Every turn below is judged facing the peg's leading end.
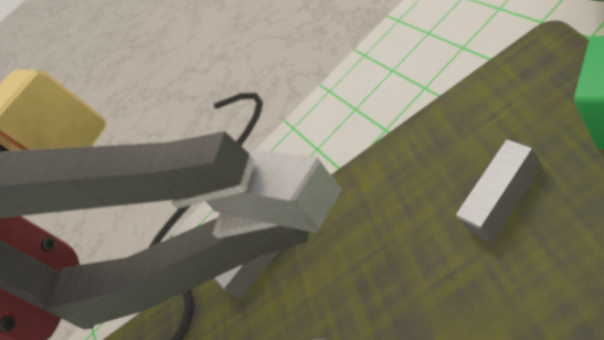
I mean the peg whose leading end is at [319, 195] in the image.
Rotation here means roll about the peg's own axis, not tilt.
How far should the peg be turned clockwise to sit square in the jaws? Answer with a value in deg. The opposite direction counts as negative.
-6

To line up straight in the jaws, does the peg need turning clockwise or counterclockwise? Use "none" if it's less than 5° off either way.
counterclockwise
